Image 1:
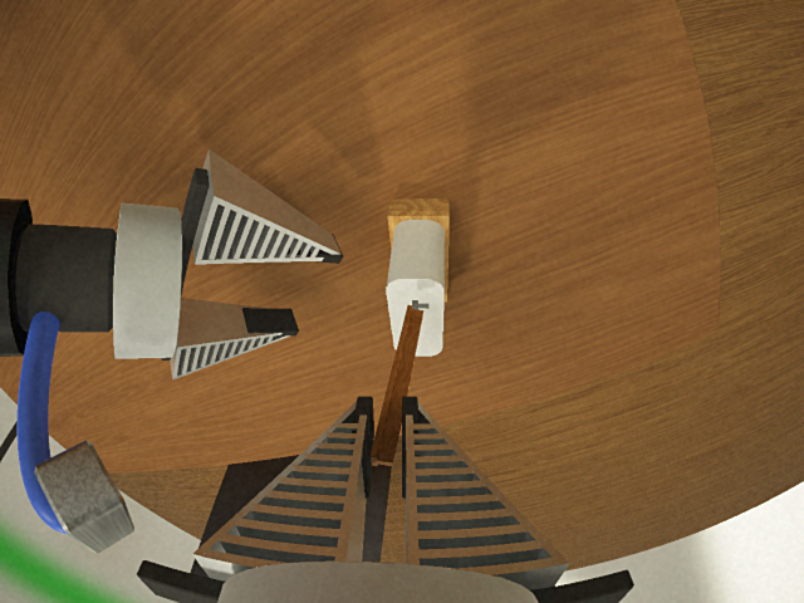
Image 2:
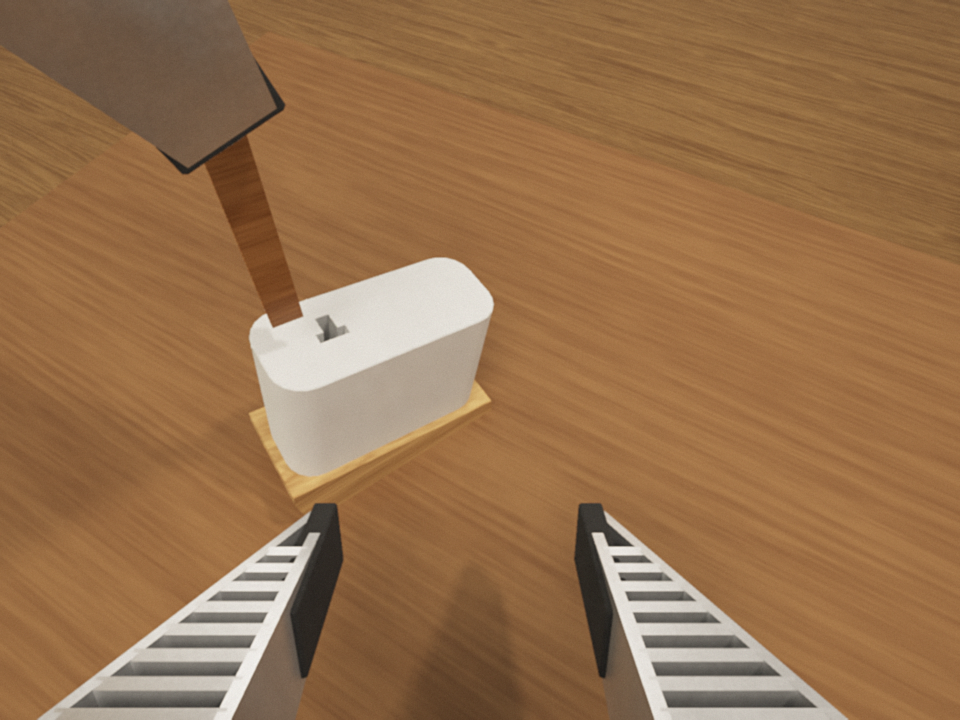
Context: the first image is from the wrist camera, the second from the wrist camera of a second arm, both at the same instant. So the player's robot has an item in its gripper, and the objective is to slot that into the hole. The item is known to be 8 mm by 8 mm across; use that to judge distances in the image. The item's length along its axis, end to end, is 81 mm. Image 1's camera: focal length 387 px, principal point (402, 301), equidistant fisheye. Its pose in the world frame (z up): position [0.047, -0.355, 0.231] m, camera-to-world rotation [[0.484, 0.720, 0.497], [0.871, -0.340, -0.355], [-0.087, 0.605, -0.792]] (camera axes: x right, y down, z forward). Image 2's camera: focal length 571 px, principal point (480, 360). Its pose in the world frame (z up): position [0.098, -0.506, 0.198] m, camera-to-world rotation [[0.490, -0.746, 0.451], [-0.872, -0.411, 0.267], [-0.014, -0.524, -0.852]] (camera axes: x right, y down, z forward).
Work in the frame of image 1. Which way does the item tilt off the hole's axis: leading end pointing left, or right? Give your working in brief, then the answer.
Leading end at (415, 311)
50 mm back along its center line: (397, 394)
If it were straight, that would be at (409, 404)
The difference has a component of 12.4 px left
At about 2.44 px/mm, that's 12.4 / 2.44 = 5.1 mm
Its back end leans asin(5.1 / 50) = 6° that way, so its leading end points right
Answer: Right

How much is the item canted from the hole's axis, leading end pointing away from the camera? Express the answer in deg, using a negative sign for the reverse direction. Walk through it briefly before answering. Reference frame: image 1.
If it were straight, the item would be seen about 51° from end-on
It's seen about 43° from end-on
Its back end leans 51 - 43 = 8° closer to the camera, so its leading end points farther from the camera
Answer: 8

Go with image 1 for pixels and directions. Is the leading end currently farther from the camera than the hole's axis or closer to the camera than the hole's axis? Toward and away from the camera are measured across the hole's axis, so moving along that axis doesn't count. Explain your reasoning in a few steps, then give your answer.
Image 1: leading end at (415, 311), hole at (420, 306)
Image 2: leading end at (282, 311), hole at (328, 326)
Let g be the gap along the axis, d the offset away from image 1's camera, and s the offset to the right in image 1
s ≈ -2.4 mm
In image 1 it looks 2.8 mm out along the axis: 0.77 g + 0.64 d = 2.8
In image 2 it looks -10.9 mm across the axis (right is positive): 0.95 d - 0.32 s = -10.9
Solving: g = 13.8 mm, d = -12.3 mm
Answer: Closer

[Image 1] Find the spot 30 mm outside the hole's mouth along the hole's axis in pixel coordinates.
(417, 352)

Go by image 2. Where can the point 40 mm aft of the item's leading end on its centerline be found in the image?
(239, 193)

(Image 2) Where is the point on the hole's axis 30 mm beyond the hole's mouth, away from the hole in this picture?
(323, 245)

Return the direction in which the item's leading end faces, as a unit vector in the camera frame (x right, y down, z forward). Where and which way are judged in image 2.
[-0.09, 0.49, 0.87]

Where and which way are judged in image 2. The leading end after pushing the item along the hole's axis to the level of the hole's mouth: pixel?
(288, 346)

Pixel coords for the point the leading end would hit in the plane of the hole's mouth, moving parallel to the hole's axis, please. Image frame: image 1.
(416, 290)

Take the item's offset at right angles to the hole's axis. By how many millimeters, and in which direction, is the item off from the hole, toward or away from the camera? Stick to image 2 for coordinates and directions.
5.8 mm toward the camera

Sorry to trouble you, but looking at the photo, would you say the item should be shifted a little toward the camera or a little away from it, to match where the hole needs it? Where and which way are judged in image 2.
away
